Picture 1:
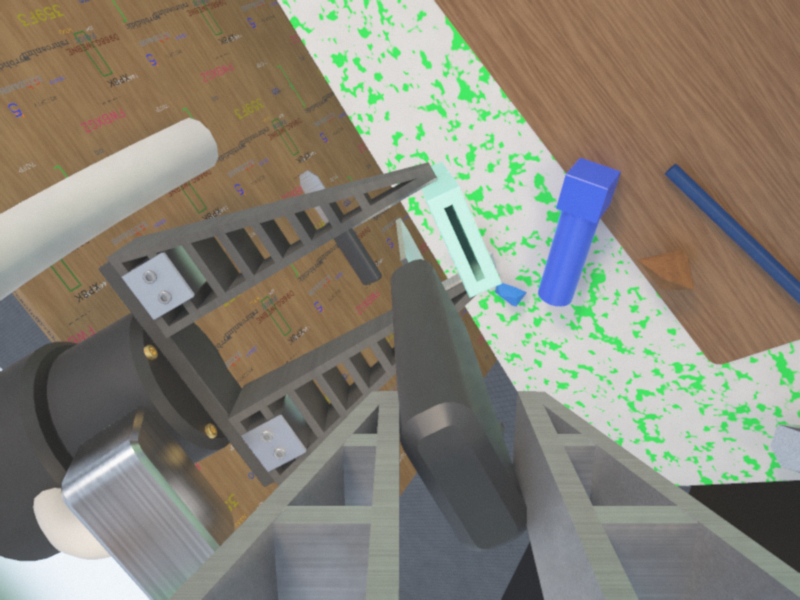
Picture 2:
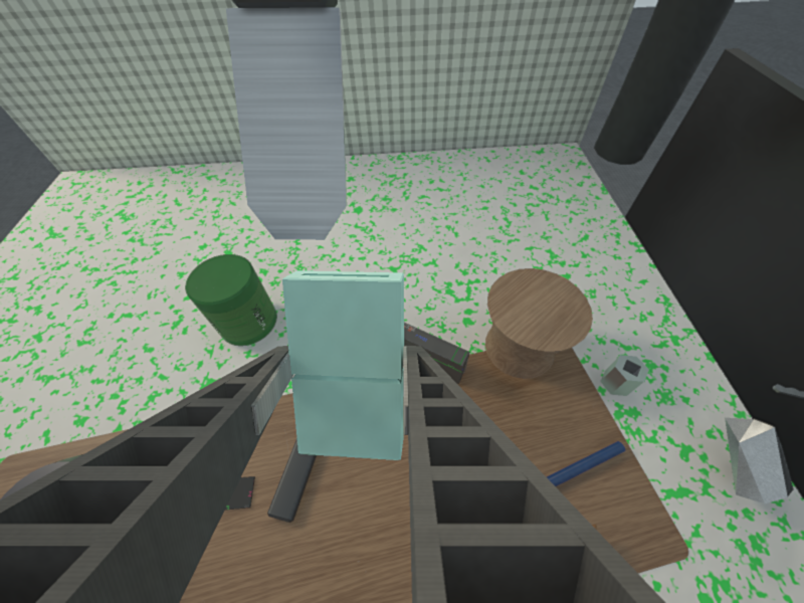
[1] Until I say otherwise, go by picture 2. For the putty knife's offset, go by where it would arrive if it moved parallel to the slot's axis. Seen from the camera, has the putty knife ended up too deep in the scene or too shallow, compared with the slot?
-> Too shallow

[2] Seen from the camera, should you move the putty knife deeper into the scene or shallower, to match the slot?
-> Deeper

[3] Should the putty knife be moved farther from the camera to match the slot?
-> Yes

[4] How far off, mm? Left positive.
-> 11.1 mm

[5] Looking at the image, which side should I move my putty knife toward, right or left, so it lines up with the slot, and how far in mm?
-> Right, 11.1 mm

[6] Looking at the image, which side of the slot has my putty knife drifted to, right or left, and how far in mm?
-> Left, 11.1 mm
